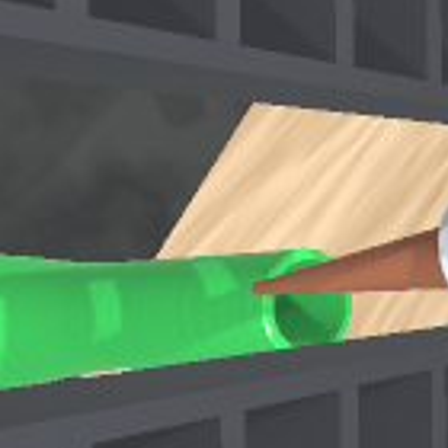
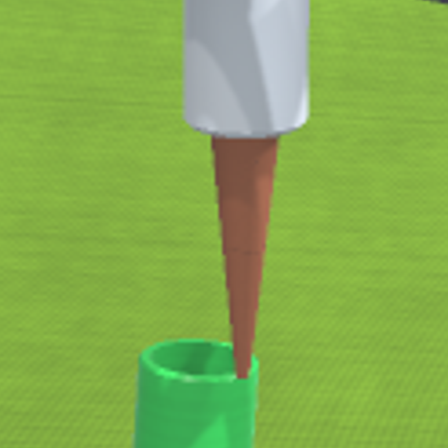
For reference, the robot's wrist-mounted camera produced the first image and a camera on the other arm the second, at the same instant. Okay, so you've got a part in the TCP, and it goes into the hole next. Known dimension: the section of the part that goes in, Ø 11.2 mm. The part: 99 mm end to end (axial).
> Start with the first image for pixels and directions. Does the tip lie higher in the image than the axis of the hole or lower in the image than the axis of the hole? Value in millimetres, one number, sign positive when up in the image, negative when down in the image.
+3.3
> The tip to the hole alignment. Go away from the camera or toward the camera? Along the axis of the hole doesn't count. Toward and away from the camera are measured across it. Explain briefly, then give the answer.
The first image: tip at (256, 289), hole at (310, 304)
The second image: tip at (242, 376), hole at (199, 358)
Let g be the gap along the axis, d the offset away from the first image's camera, and s the offset downward in the first image
s ≈ -3.3 mm
In the first image it looks -7.8 mm out along the axis: 0.72 g + 0.69 d + 0.01 s = -7.8
In the second image it looks 7.2 mm across the axis (right is positive): -0.74 d + 0.67 s = 7.2
Solving: g = 1.4 mm, d = -12.7 mm
So: away
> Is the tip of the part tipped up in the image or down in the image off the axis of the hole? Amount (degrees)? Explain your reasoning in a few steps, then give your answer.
Tip at (256, 289)
30 mm back along its center line: (409, 263)
If it were straight, that would be at (410, 279)
The difference has a component of 15.6 px up in the image
At about 6.22 px/mm, that's 15.6 / 6.22 = 2.5 mm
Its back end leans asin(2.5 / 30) = 5° that way, so its tip points down in the image
So: 5 degrees down
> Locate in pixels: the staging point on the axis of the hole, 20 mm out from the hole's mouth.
(406, 299)
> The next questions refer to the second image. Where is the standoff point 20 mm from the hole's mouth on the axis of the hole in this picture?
(206, 242)
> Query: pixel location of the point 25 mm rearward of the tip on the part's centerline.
(244, 228)
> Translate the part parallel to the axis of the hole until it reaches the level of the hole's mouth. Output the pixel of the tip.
(242, 383)
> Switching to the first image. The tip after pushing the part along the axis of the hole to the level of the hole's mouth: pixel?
(250, 289)
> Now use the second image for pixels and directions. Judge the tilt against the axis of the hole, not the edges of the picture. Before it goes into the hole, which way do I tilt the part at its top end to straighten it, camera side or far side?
Far side
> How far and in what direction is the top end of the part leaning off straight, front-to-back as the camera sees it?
3° toward the camera
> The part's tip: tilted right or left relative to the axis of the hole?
right
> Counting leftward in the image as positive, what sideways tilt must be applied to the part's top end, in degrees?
-3°
